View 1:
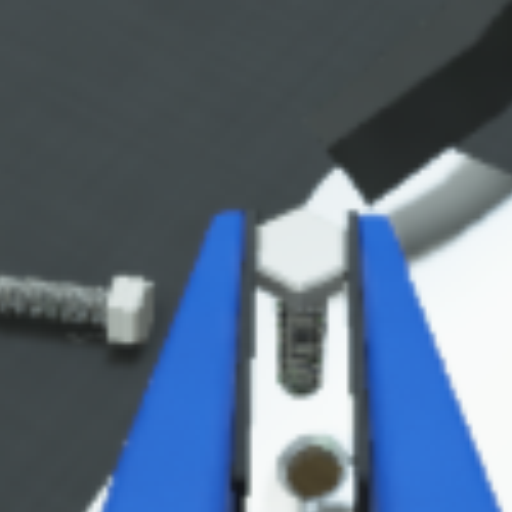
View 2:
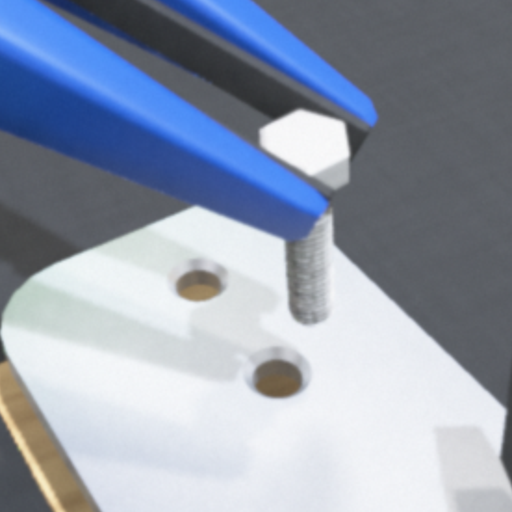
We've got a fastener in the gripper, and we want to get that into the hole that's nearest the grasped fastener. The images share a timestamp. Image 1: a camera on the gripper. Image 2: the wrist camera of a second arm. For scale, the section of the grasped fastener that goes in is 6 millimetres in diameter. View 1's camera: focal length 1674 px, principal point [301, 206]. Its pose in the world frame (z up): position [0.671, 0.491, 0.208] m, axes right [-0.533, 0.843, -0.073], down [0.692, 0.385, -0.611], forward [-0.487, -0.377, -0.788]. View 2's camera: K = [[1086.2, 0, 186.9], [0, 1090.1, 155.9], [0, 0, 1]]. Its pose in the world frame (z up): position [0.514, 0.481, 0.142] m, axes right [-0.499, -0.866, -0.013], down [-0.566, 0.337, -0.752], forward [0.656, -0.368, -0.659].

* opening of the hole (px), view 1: [313, 466]
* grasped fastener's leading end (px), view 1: [301, 378]
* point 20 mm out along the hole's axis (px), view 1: [294, 393]
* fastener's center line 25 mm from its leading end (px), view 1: [301, 269]
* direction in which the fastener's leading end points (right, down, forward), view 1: [0.00, 0.56, 0.83]
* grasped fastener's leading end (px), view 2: [311, 309]
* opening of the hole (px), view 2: [277, 372]
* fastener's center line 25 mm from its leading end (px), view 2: [304, 169]
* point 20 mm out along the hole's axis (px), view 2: [277, 266]
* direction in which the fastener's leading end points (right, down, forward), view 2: [0.11, 0.73, 0.68]
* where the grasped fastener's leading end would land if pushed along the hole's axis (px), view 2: [309, 384]
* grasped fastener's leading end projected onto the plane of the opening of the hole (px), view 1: [314, 432]
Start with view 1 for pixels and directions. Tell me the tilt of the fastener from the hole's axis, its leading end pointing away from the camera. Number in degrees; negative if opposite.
+1
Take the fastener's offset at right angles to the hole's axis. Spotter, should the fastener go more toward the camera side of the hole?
Yes
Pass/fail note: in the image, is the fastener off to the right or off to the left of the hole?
Off to the right
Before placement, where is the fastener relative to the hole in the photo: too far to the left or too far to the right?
It's too far to the right.
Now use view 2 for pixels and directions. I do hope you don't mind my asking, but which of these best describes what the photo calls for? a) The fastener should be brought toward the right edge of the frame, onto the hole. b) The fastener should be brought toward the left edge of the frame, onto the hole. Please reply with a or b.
b
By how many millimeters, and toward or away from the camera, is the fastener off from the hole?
2 mm toward the camera.
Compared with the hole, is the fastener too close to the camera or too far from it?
Too close
